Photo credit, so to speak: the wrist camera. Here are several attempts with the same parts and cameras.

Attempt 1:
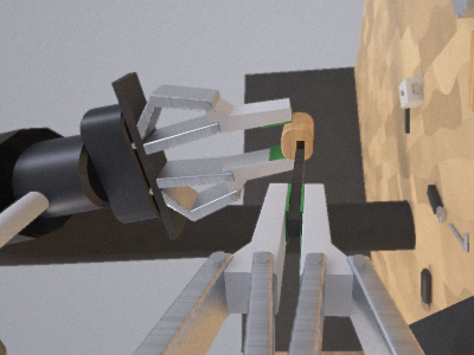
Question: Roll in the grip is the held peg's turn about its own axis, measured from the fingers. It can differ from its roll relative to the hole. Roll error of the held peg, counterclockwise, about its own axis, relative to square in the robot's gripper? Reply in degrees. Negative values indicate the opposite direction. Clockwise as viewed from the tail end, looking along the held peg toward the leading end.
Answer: 0
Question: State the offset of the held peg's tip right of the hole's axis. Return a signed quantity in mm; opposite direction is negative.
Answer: 0
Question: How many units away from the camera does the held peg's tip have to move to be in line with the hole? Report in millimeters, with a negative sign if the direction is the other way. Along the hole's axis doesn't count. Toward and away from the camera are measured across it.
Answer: 0
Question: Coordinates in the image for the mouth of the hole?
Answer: (300, 148)

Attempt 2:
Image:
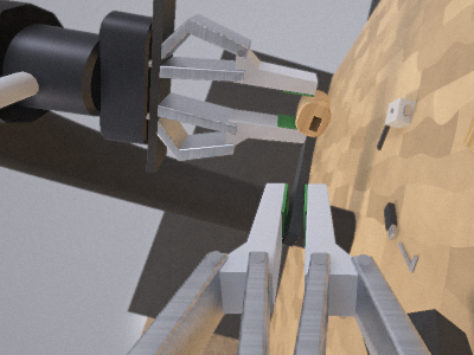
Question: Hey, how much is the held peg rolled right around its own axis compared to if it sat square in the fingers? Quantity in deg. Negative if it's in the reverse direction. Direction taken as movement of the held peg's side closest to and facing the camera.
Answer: 21
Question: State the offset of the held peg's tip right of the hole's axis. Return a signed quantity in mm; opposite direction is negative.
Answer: -4
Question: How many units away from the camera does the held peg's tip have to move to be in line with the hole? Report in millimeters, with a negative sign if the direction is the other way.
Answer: -5
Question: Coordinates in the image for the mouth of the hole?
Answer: (315, 124)

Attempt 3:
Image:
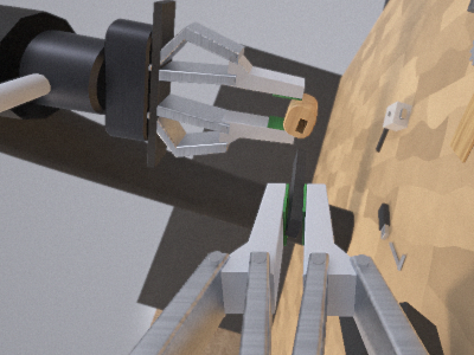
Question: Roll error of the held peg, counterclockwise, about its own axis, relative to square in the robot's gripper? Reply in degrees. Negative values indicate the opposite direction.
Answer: -16
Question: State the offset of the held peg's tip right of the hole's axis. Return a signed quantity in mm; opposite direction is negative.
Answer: 2
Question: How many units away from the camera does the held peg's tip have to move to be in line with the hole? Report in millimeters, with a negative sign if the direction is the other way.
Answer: -8
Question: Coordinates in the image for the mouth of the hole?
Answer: (301, 126)

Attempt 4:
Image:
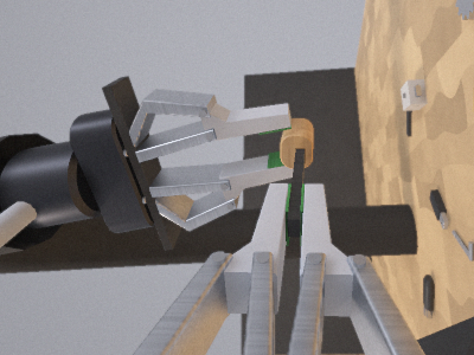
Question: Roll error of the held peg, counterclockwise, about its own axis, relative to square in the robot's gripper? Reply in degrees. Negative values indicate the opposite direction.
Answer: 0
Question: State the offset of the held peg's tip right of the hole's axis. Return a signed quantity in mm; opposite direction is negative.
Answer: 0
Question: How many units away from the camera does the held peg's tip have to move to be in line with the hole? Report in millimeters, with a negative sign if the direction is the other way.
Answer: 0
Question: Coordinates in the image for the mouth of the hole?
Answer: (300, 155)

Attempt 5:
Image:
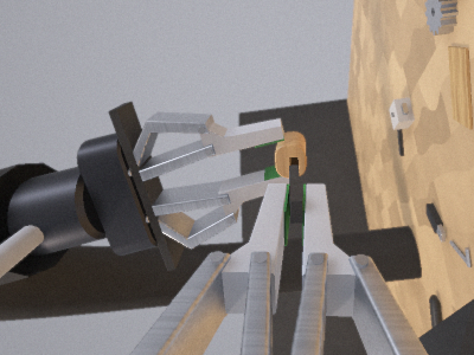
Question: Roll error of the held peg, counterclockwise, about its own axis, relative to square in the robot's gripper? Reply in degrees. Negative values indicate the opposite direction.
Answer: 1
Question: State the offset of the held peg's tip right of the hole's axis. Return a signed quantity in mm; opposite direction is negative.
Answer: 0
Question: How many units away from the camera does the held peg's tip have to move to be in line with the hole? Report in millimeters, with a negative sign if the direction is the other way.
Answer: 0
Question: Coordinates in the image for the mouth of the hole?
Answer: (294, 164)
